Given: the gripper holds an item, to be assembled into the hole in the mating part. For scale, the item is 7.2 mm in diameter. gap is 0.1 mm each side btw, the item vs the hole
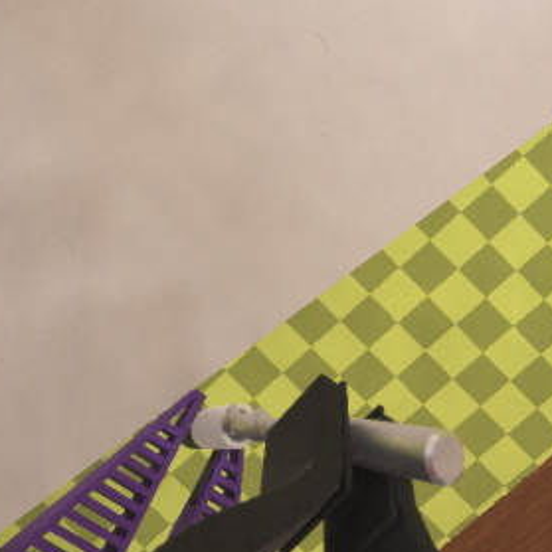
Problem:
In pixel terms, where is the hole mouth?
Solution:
[239, 425]
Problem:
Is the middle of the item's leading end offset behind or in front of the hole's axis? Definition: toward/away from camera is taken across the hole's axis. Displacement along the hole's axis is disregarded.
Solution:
in front
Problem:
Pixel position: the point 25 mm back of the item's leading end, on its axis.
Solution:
[270, 425]
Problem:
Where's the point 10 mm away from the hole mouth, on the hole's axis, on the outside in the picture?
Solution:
[255, 424]
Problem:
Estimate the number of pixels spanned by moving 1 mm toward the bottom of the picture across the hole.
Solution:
4.4
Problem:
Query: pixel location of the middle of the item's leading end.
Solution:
[229, 418]
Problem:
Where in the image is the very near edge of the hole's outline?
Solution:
[225, 427]
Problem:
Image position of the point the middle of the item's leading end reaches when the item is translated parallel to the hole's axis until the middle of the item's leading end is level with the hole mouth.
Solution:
[226, 418]
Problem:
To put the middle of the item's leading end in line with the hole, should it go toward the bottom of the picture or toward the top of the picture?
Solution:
down
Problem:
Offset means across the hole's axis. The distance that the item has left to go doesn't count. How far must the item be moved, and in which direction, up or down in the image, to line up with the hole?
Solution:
2 mm down
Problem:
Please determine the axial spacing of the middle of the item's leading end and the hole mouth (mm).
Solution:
2 mm
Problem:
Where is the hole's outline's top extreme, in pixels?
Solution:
[239, 409]
